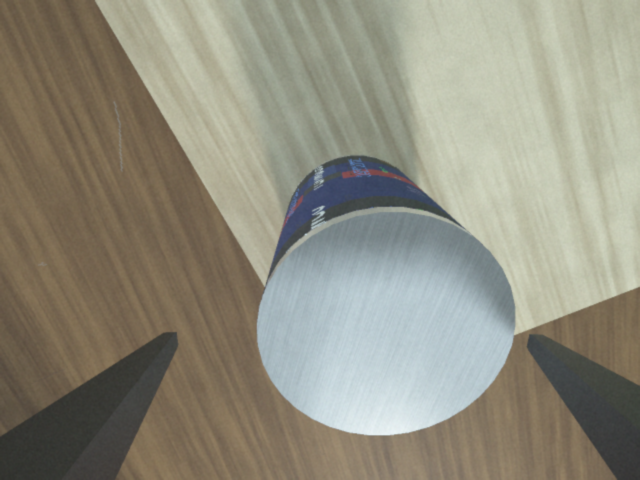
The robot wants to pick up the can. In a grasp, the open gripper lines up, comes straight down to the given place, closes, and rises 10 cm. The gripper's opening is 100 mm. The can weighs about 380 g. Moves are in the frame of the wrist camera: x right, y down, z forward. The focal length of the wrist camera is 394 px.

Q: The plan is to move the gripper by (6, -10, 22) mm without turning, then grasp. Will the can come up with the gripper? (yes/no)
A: yes

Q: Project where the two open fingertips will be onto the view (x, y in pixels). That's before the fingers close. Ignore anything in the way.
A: (219, 293) and (512, 295)
